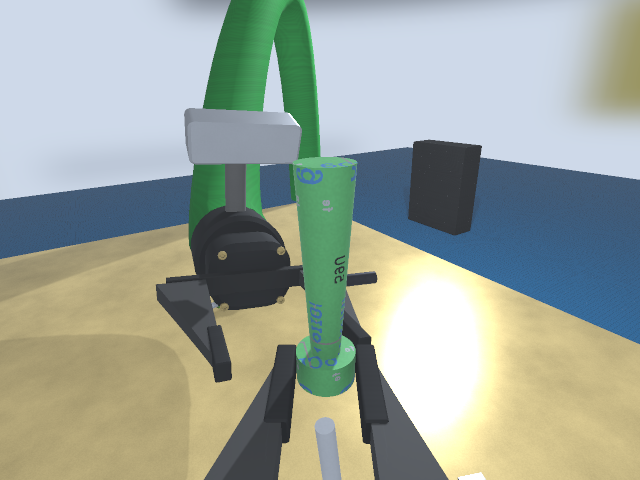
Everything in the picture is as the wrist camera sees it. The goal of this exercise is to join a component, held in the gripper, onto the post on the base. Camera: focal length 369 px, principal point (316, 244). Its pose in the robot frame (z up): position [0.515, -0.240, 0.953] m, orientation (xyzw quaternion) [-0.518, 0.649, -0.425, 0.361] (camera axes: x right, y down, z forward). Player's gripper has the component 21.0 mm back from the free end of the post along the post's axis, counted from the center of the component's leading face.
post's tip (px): (324, 425)
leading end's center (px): (325, 375)
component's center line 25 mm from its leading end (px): (325, 305)
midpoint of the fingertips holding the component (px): (325, 354)
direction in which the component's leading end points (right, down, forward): [0.01, 0.92, 0.38]
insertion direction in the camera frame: [0.11, 0.91, 0.39]
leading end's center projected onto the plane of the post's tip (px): (331, 425)

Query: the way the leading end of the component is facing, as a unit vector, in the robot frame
[0.00, 0.01, -1.00]

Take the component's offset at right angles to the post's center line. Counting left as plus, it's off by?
-2.4 mm

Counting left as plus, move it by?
2.4 mm

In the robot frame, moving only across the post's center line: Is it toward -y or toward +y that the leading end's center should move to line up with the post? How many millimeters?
2.3 mm +y

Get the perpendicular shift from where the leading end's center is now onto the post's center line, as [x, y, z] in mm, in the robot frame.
[0.5, 2.3, -0.2]

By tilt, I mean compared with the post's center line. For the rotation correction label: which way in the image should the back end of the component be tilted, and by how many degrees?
Left, 6°

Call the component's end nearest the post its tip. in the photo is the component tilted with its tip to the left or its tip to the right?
left

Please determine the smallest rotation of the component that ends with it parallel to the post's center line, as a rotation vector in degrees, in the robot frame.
[-6, 0, 0]
